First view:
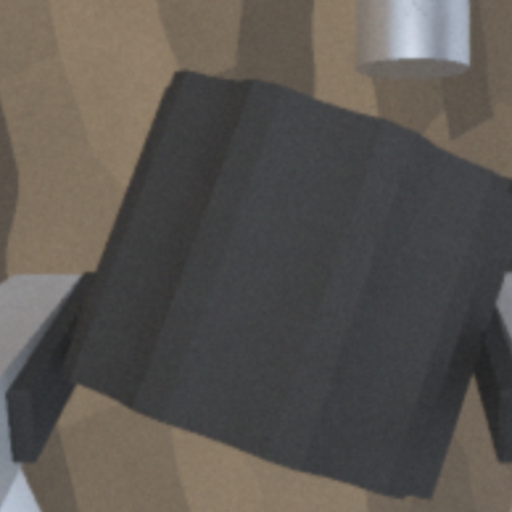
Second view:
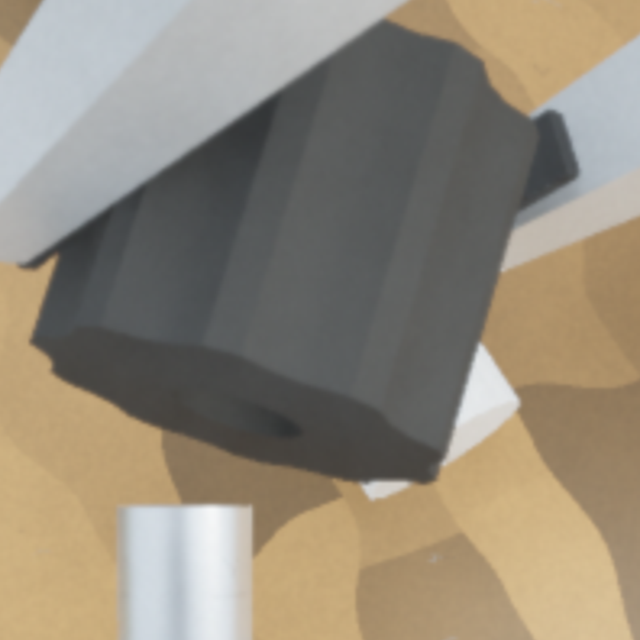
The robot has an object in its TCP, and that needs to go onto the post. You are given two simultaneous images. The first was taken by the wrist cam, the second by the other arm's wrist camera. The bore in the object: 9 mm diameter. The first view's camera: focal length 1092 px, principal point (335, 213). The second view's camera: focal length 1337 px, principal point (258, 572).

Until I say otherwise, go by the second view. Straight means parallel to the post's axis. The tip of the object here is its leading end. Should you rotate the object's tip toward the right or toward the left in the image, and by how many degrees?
Toward the right, 17.1°

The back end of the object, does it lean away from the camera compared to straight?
Yes

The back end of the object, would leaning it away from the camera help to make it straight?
No

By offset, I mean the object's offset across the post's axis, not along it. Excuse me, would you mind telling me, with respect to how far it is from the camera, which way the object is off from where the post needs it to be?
Too far from the camera
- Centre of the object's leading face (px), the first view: (344, 148)
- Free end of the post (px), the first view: (412, 69)
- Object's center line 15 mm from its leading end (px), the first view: (277, 336)
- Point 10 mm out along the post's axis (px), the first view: (412, 200)
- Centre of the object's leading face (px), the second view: (237, 413)
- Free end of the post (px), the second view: (184, 506)
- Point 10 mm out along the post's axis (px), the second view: (183, 348)
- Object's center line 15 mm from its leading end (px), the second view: (301, 206)
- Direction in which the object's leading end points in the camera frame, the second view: [-0.29, 0.95, -0.11]
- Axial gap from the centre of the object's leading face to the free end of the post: 6.0 mm
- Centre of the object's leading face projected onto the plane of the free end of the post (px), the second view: (237, 504)
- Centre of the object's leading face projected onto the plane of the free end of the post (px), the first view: (344, 70)

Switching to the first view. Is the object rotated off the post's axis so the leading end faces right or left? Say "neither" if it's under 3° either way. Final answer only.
Right
